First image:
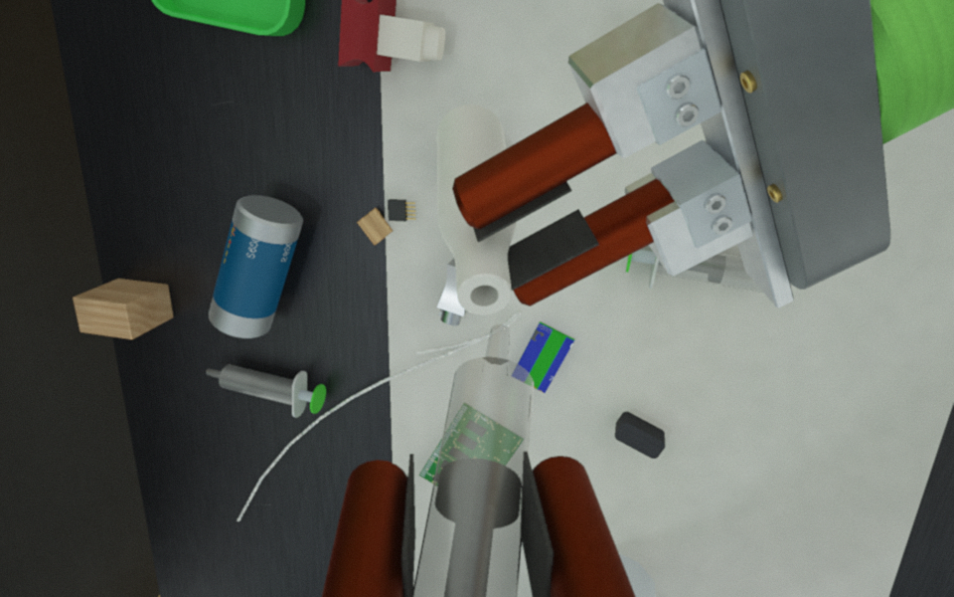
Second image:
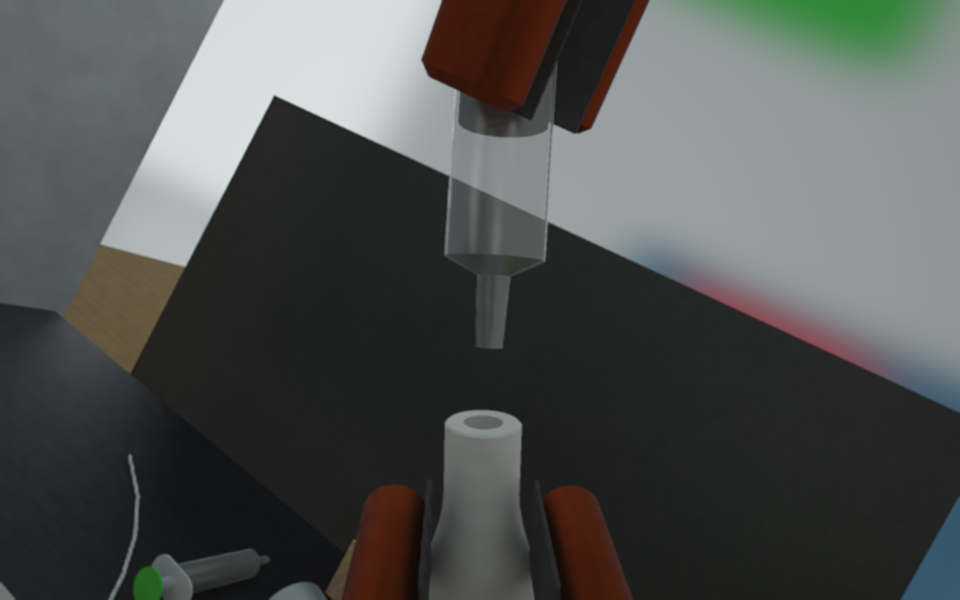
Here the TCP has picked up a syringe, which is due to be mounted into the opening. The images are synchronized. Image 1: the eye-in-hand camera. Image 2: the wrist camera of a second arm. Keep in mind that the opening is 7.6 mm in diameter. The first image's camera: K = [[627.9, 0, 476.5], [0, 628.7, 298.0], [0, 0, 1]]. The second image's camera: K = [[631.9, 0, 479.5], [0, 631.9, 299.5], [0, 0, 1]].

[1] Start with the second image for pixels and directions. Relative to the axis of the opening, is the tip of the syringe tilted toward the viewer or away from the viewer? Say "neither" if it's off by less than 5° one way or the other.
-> Toward
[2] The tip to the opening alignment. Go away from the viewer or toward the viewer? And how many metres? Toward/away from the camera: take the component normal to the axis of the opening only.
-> 0.0036 m away
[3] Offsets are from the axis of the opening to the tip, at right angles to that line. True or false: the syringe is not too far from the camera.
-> True
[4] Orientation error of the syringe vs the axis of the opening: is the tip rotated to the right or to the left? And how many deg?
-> 2° left
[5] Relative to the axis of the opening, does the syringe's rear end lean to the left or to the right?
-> Right
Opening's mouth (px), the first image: (484, 295)
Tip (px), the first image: (500, 331)
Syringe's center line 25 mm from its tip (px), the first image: (489, 416)
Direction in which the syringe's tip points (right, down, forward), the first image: [0.12, -0.70, 0.71]
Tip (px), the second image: (489, 347)
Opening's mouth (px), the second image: (483, 422)
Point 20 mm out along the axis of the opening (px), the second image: (486, 317)
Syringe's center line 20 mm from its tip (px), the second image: (496, 236)
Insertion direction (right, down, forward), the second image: [-0.02, 0.99, 0.15]
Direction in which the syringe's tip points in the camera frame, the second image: [-0.06, 1.00, -0.02]
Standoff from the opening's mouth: 0.0153 m
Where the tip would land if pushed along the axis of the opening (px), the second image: (486, 429)
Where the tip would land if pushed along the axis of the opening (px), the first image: (495, 289)
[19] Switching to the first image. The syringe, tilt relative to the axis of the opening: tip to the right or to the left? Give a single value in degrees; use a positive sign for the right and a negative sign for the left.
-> 10
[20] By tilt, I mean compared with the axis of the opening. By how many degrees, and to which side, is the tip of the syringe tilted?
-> 10° to the right
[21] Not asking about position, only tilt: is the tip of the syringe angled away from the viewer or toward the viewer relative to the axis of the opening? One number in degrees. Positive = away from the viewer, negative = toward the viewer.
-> -1
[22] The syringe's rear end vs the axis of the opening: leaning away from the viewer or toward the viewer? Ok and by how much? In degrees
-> 1° away
